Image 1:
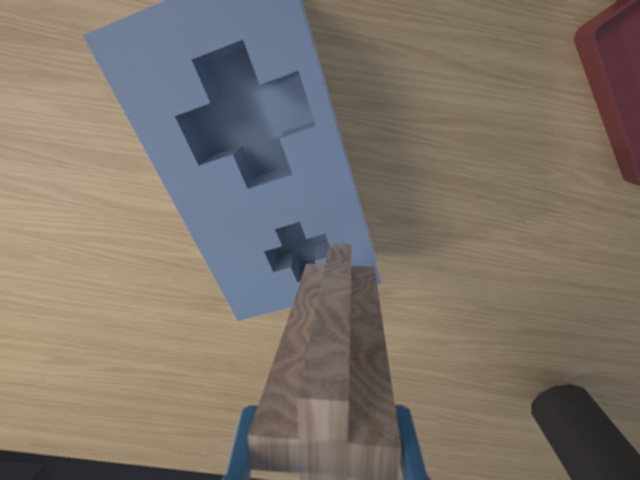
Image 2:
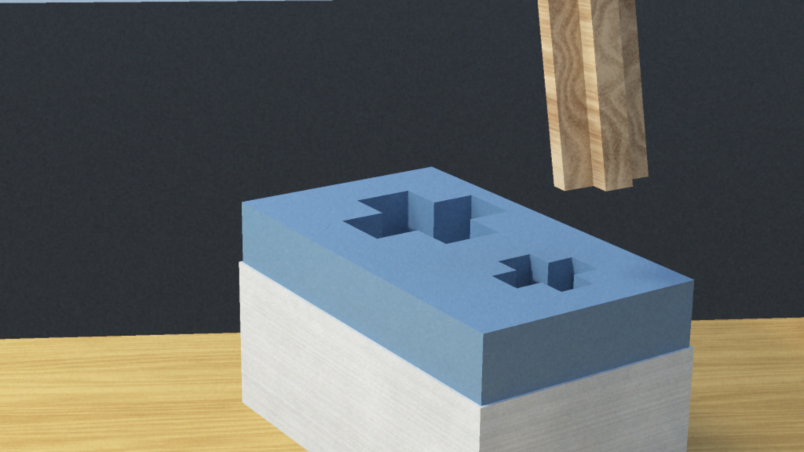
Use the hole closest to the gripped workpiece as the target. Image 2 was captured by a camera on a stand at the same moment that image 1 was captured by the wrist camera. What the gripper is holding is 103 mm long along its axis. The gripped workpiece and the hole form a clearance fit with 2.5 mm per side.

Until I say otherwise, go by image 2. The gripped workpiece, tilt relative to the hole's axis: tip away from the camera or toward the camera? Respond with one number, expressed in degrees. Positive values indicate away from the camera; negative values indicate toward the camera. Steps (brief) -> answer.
If it were straight, the gripped workpiece would be seen about 73° from end-on
It's seen about 78° from end-on
Its back end leans 78 - 73 = 5° away from the camera, so its tip points toward the camera
Answer: -5
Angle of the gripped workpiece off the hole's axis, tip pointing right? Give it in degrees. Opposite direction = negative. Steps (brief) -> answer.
Tip at [601, 181]
50 mm back along its center line: [590, 55]
If it were straight, that would be at [607, 56]
The difference has a component of 16.9 px left
At about 2.62 px/mm, that's 16.9 / 2.62 = 6.5 mm
Its back end leans asin(6.5 / 50) = 7° that way, so its tip points right
Answer: 7
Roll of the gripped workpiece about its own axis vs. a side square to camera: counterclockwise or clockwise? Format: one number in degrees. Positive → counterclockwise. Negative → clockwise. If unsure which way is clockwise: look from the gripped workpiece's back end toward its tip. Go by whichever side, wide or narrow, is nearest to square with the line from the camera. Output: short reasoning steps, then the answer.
Across its tip, its midline runs from [559, 188] to [642, 174]
Square to the camera, that would run from [556, 185] to [646, 177]
So it's rolled about 22° counterclockwise
Answer: 22
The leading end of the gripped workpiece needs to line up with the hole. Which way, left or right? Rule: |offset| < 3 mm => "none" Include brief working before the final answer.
Tip at [601, 181], hole at [545, 272]
Gap along the axis ≈ 33.9 mm
Pushed straight in, it lands at [597, 262]
Its miss has a component of 51.4 px right
Scale that way ≈ 2.54 px/mm
Offset = 51.4 / 2.54 = 20.2 mm
Answer: Left
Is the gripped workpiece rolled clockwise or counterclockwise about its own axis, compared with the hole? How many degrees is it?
Clockwise, 17°
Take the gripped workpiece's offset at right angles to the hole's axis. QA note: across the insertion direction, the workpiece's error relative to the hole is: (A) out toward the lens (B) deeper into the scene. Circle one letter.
B
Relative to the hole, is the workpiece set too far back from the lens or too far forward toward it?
Too far back from the lens, 14.5 mm.
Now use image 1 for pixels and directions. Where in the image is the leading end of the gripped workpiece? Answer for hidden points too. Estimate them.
[340, 274]
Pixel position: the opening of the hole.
[298, 253]
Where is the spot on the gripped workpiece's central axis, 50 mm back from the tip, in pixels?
[335, 329]
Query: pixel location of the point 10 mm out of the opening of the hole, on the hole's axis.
[297, 261]
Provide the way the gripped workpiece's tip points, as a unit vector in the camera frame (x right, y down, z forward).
[0.10, -0.32, 0.94]
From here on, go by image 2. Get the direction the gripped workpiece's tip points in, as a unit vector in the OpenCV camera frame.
[0.11, 0.97, 0.23]
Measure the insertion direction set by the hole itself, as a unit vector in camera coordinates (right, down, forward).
[-0.01, 0.95, 0.32]
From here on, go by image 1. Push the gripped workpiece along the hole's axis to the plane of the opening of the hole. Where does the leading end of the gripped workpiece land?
[337, 245]
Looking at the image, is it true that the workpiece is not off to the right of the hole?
No
